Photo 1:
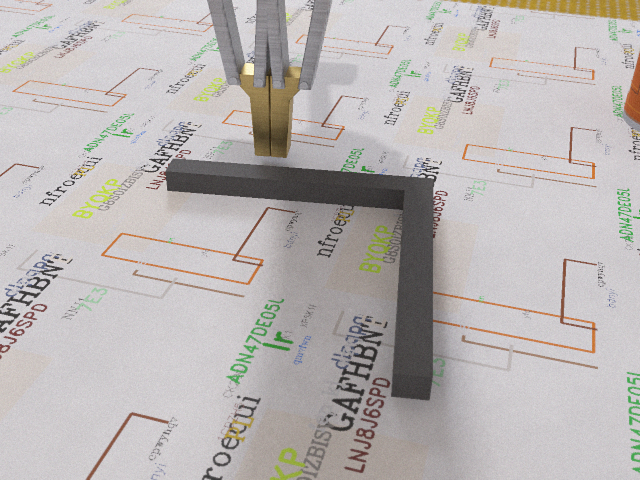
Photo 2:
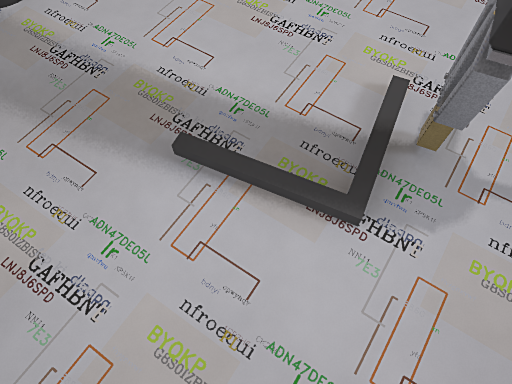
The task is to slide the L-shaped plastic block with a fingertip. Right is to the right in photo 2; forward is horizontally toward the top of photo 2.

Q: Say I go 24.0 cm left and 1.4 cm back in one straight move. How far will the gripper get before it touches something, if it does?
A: About 2.5 cm
